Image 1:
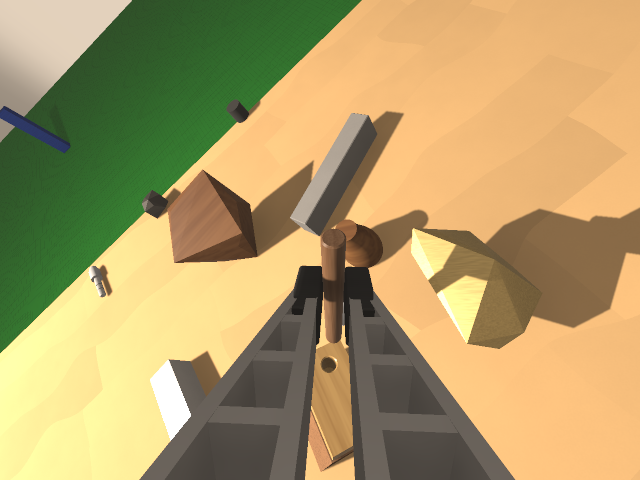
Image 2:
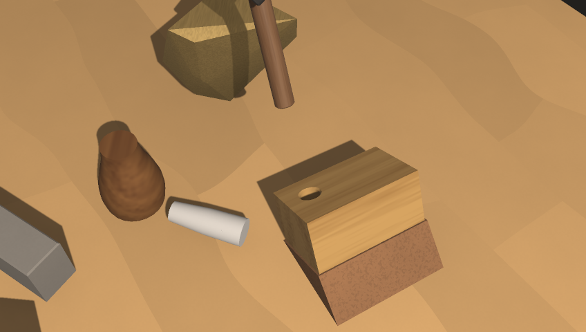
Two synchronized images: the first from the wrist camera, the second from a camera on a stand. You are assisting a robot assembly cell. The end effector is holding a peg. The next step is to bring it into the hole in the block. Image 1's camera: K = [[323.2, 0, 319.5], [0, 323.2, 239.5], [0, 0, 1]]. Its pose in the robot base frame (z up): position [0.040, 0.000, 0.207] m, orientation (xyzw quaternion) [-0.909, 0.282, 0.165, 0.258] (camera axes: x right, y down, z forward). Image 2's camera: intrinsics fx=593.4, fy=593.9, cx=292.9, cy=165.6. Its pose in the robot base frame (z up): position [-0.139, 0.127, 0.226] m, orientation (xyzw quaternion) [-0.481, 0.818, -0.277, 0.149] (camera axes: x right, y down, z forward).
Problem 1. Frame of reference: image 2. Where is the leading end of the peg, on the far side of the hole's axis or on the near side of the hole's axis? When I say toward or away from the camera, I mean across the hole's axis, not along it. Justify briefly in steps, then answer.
Image 2: tip at (285, 104), hole at (309, 193)
Image 1: tip at (333, 335), hole at (329, 364)
Let g be the gap along the axis, d the offset away from image 2's camera, and s the offset to the right in image 2
s ≈ -1.3 mm
In image 2 it looks 34.6 mm out along the axis: 0.86 g + 0.51 d = 34.6
In image 1 it looks 2.2 mm across the axis (right is positive): 1.0 d + 0.08 s = 2.2
Solving: g = 38.9 mm, d = 2.3 mm
=> Far side
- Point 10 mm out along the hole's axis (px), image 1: (329, 358)
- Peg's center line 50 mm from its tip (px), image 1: (333, 283)
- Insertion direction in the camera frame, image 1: [0.02, 0.61, 0.79]
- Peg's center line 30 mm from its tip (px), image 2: (266, 28)
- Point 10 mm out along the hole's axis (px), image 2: (304, 172)
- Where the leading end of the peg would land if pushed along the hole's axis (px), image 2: (305, 191)
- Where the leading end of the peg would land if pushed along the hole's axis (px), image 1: (333, 361)

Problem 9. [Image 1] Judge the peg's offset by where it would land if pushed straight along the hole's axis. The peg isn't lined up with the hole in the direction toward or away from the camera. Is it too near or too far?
Too far
